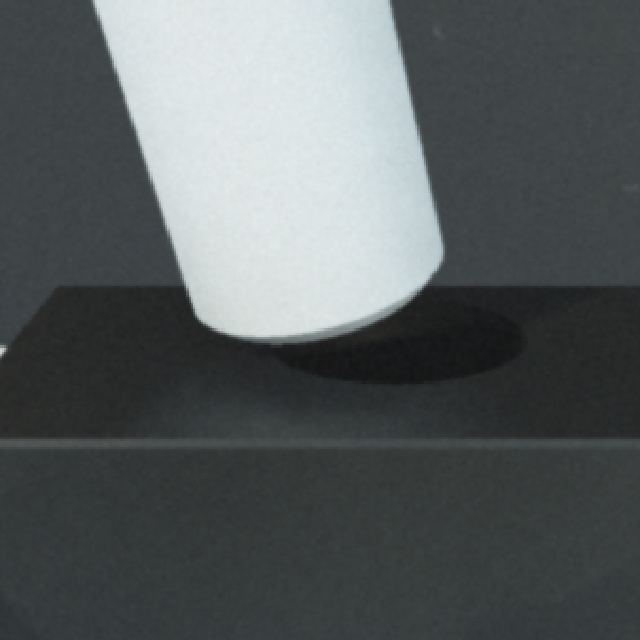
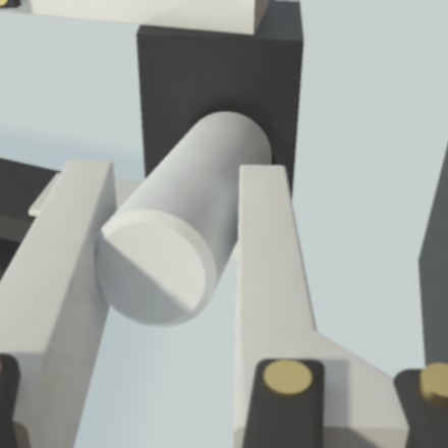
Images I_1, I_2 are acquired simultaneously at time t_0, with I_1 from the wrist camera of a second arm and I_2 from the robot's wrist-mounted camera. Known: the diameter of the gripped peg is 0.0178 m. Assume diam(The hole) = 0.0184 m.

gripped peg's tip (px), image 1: (322, 290)
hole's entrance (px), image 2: (232, 166)
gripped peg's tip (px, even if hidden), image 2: (229, 153)
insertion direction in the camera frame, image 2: [0.02, -0.57, 0.82]

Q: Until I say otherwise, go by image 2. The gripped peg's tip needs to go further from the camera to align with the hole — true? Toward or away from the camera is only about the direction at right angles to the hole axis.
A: yes
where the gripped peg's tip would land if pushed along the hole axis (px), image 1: (324, 341)
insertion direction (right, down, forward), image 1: [0.00, 0.91, 0.42]
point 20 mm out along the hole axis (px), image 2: (227, 218)
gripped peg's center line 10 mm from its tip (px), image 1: (286, 155)

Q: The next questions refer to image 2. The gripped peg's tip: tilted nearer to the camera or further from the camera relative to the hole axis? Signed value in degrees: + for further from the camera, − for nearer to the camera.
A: +10

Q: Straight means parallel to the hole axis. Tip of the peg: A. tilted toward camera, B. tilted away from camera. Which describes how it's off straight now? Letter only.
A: B
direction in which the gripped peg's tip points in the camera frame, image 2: [0.16, -0.40, 0.90]
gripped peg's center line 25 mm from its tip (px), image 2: (201, 195)
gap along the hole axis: 3.8 mm
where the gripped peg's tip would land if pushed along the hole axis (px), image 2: (230, 144)
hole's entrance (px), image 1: (399, 338)
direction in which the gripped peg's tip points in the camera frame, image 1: [0.19, 0.82, 0.54]
